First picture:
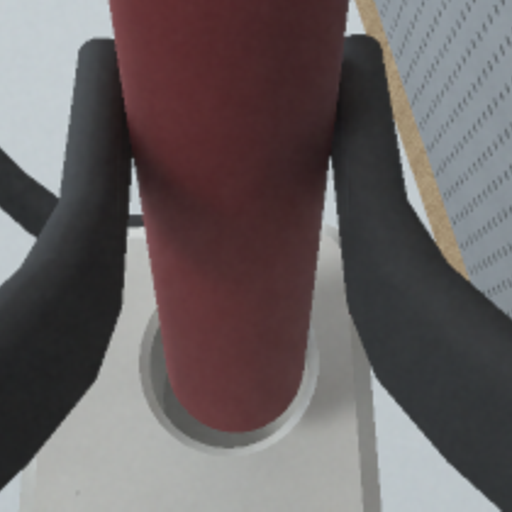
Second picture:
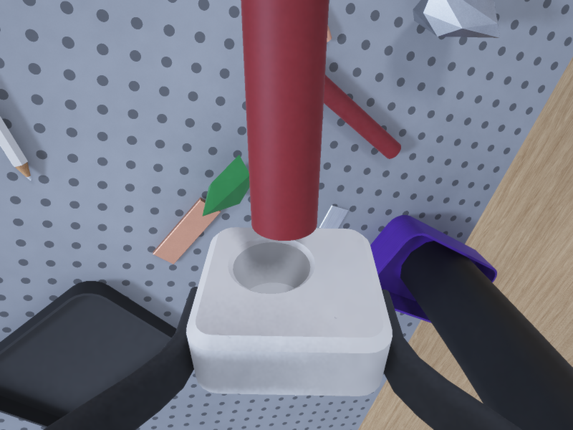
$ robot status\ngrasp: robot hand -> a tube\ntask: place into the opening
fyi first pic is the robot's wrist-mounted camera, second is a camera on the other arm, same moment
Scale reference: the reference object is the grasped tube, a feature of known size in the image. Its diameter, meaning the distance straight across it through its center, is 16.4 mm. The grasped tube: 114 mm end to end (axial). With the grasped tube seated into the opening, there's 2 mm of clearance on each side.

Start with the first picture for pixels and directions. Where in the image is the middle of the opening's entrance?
(228, 358)
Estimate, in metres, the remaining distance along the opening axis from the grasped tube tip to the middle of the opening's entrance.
0.0116 m
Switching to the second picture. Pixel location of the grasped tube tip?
(284, 222)
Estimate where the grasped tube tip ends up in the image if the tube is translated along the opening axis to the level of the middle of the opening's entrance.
(284, 258)
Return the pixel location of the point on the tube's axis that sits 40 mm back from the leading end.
(284, 48)
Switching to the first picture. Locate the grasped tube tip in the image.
(235, 358)
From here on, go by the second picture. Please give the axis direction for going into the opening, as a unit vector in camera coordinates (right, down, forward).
[0.00, 0.82, 0.57]
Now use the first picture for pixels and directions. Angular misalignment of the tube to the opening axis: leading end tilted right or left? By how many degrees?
Left, 4°
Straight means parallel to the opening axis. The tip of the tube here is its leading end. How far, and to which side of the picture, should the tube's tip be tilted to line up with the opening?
4° to the right
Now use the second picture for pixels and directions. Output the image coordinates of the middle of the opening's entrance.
(271, 262)
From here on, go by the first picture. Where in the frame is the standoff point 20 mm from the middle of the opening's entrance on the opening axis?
(214, 307)
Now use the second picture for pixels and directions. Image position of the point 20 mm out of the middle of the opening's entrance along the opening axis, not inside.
(270, 197)
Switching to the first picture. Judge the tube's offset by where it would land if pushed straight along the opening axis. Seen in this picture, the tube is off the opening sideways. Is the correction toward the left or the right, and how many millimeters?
Toward the left, 0.8 mm
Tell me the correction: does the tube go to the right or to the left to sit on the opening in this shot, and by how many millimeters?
To the left, 0.8 millimeters
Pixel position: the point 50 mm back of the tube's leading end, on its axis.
(232, 192)
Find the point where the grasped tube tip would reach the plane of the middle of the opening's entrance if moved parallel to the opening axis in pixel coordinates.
(242, 385)
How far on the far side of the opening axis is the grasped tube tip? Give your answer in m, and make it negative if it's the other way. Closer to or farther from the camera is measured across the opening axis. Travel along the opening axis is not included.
-0.0036
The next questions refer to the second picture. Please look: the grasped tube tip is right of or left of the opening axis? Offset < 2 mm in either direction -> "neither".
Right
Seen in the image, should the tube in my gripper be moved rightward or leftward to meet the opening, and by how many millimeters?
Leftward, 3.4 mm
